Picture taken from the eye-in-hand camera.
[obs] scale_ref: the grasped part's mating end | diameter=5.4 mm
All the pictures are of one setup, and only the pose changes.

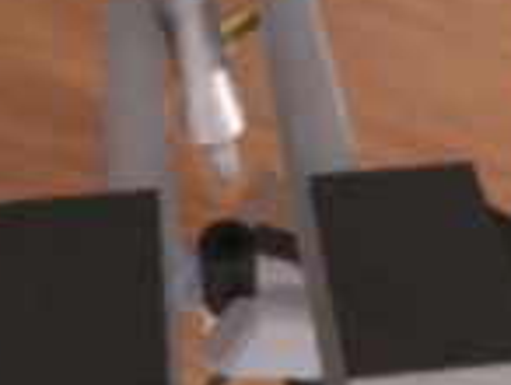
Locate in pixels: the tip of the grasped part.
(225, 178)
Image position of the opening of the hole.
(227, 240)
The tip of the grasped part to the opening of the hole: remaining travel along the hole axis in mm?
11.3 mm

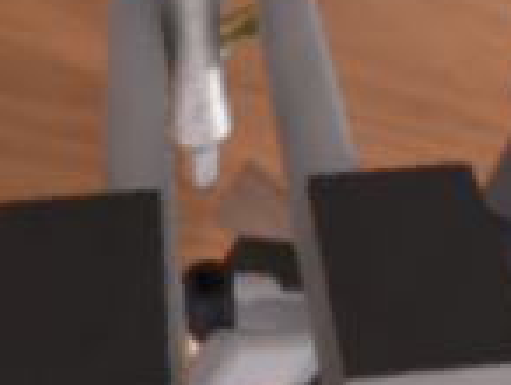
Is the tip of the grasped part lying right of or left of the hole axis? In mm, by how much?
0.0 mm
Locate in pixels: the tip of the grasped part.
(202, 181)
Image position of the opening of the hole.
(208, 280)
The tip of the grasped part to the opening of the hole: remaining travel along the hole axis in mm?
29.2 mm

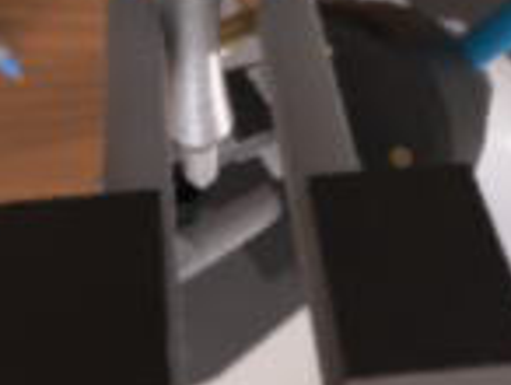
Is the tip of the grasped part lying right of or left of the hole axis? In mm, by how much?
Right, 1.2 mm
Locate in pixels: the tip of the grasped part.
(202, 181)
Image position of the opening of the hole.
(185, 187)
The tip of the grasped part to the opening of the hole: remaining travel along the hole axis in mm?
10.5 mm

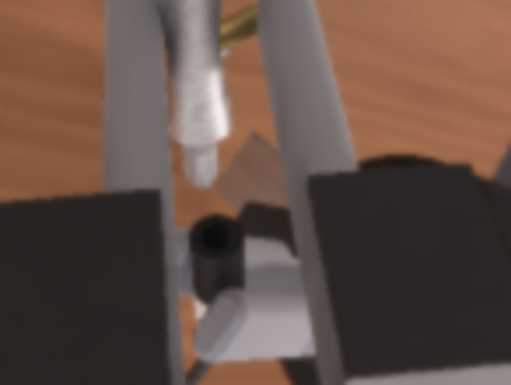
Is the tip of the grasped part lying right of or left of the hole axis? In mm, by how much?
Left, 1.9 mm
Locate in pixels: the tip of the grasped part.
(202, 182)
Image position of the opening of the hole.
(216, 236)
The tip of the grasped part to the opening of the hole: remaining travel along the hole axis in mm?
14.9 mm

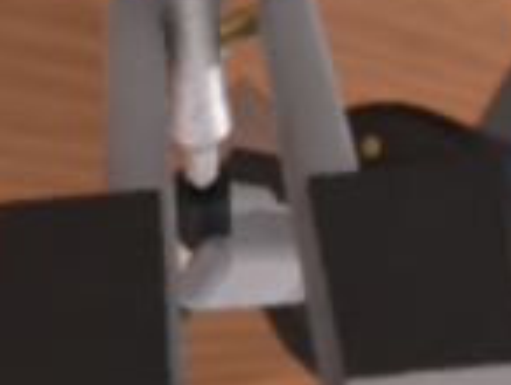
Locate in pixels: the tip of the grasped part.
(202, 181)
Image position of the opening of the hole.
(202, 182)
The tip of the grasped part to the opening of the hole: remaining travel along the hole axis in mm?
5.5 mm

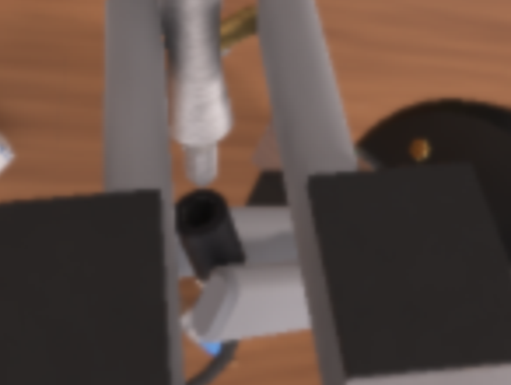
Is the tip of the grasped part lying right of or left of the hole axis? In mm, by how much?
Right, 2.3 mm
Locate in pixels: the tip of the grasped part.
(202, 181)
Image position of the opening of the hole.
(199, 212)
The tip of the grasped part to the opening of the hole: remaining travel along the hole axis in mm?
5.3 mm

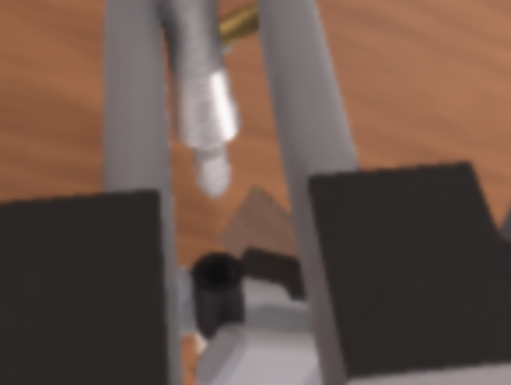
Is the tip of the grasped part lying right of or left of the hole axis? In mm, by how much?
Right, 0.4 mm
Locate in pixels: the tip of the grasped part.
(215, 192)
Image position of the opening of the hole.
(217, 271)
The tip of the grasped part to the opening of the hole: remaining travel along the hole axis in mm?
27.5 mm
